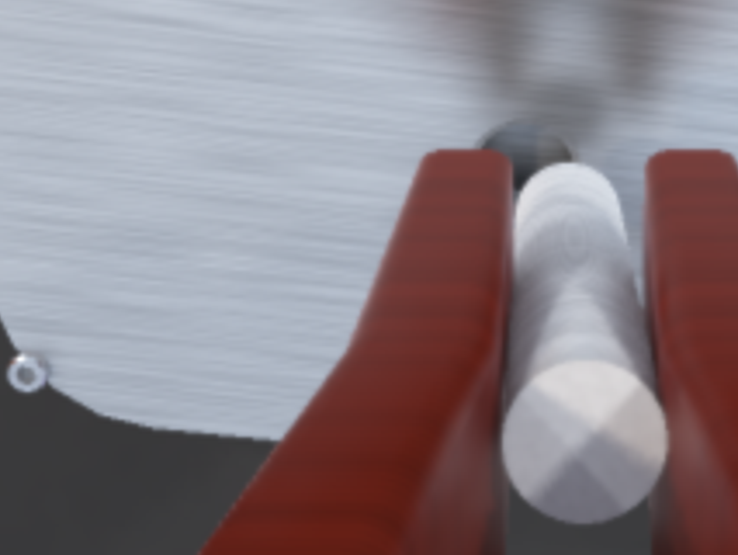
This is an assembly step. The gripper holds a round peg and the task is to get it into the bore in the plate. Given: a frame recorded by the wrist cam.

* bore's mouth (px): [523, 175]
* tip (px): [568, 214]
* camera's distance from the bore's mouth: 14.3 cm
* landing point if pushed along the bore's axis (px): [567, 159]
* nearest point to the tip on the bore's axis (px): [520, 231]
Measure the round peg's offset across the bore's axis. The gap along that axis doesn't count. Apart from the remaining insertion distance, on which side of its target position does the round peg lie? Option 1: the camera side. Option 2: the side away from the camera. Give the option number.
1
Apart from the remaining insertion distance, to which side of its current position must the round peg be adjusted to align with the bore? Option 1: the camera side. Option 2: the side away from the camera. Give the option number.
2
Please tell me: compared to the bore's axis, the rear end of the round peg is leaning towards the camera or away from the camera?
towards
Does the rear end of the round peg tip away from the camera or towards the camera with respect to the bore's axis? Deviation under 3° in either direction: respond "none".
towards
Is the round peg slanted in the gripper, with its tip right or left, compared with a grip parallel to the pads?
left
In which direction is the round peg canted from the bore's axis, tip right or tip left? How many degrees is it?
1° left
